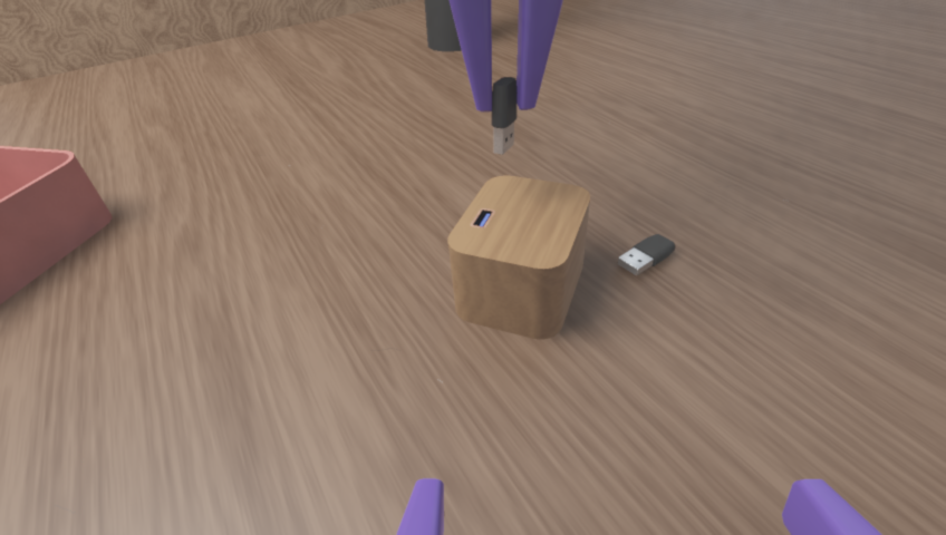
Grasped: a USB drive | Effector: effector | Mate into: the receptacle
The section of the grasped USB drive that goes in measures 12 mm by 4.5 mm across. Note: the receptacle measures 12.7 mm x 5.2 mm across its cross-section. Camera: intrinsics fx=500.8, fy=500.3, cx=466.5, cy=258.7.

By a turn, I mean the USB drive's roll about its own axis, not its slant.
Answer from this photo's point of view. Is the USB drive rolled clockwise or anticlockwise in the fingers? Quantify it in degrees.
Clockwise, 30°

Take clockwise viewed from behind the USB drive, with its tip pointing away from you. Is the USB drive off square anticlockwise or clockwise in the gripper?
Clockwise
